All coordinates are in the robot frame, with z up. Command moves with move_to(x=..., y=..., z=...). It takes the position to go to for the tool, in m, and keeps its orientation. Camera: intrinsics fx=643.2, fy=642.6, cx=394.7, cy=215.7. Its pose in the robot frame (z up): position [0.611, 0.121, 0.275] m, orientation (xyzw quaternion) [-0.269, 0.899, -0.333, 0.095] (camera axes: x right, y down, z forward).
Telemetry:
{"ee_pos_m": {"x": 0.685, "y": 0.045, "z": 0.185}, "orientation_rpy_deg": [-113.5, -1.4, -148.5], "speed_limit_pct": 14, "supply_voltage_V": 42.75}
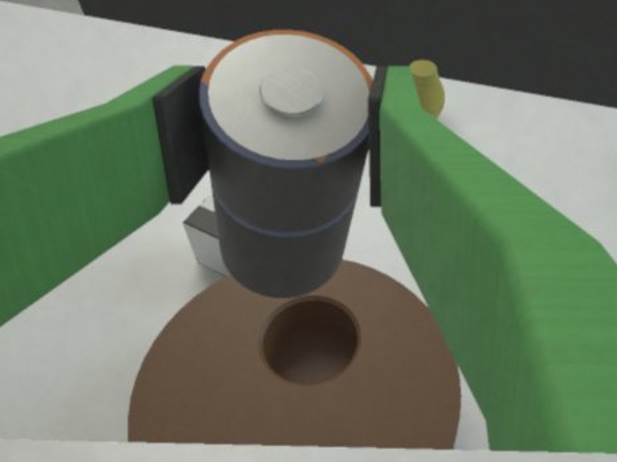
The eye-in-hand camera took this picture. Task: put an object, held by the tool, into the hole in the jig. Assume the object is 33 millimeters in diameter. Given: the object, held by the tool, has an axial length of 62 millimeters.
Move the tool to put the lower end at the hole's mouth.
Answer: move_to(x=0.690, y=0.037, z=0.118)

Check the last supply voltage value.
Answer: 42.75 V
